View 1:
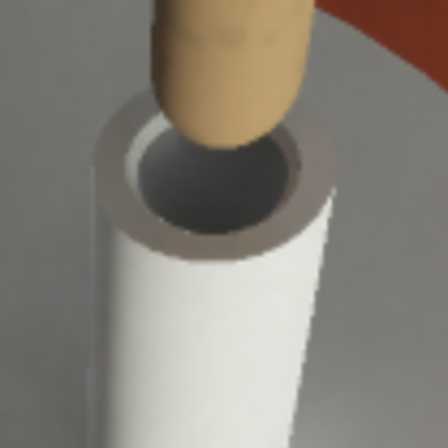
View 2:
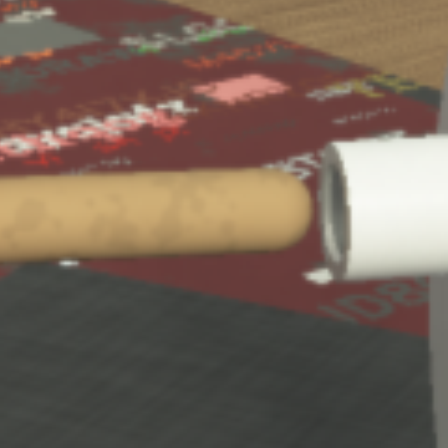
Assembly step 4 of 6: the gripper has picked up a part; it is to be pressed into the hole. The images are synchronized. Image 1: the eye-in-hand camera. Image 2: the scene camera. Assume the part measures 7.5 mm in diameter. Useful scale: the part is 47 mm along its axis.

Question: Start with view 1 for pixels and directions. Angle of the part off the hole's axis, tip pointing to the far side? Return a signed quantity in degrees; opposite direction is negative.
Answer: -3
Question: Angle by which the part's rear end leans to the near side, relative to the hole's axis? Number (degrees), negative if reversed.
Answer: -3
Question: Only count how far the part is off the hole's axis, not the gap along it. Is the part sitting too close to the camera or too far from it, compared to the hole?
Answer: Too far
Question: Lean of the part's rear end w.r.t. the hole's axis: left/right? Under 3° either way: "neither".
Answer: neither
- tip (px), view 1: (221, 125)
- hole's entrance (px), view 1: (213, 165)
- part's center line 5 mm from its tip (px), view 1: (229, 38)
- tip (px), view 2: (311, 208)
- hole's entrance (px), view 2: (334, 212)
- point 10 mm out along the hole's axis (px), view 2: (225, 218)
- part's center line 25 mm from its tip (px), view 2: (33, 219)
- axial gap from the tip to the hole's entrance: 2.0 mm
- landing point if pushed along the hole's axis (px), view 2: (332, 207)
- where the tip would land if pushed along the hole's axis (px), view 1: (218, 155)
